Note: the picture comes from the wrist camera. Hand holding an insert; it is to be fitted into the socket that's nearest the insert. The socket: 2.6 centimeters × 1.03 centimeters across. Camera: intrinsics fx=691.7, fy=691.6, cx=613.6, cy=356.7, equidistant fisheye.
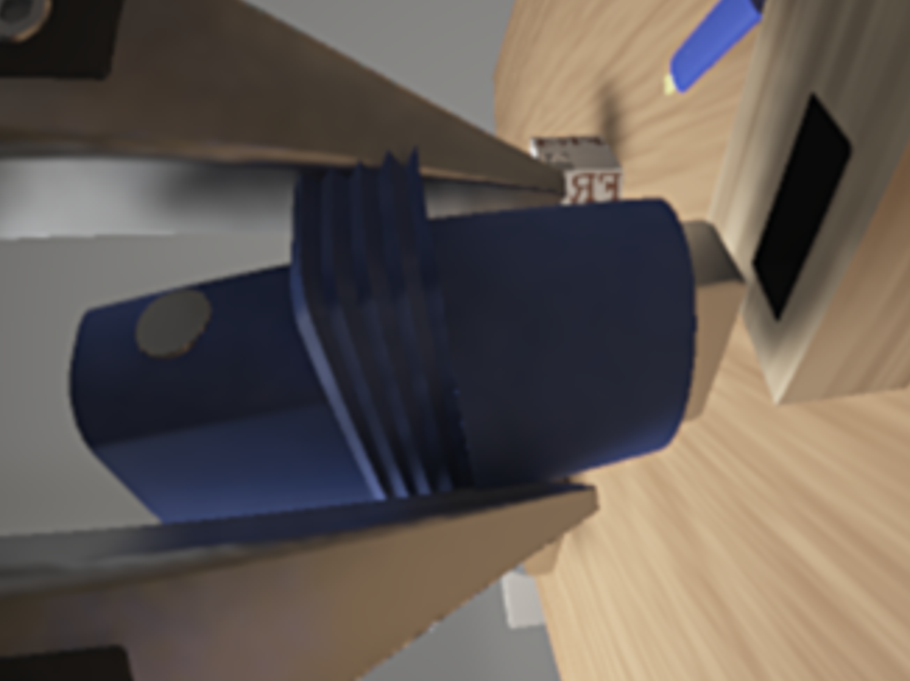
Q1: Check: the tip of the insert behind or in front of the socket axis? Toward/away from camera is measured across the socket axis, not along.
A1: Behind
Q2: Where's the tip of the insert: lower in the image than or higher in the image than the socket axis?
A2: Lower
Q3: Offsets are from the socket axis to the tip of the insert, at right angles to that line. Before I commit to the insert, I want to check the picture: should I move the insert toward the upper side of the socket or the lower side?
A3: Move it toward the upper side in the picture.
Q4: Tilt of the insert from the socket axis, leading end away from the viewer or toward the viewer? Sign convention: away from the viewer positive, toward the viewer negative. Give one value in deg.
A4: 3
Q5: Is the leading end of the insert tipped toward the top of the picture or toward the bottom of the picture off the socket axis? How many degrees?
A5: Up, 5°
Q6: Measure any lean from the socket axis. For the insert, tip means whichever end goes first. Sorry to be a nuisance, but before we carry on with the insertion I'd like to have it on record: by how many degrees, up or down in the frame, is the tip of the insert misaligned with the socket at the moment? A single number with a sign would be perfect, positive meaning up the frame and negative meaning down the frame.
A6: +5°
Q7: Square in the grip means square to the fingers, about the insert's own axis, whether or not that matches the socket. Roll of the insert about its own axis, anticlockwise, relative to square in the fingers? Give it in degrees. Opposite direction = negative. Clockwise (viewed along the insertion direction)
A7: 32
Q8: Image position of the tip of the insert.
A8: (706, 326)
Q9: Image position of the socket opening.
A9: (795, 214)
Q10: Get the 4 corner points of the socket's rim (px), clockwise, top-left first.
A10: (811, 88), (855, 147), (777, 326), (749, 263)
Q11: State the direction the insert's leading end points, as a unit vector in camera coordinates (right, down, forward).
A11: [0.95, -0.19, 0.25]
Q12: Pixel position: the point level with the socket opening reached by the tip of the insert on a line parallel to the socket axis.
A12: (774, 321)
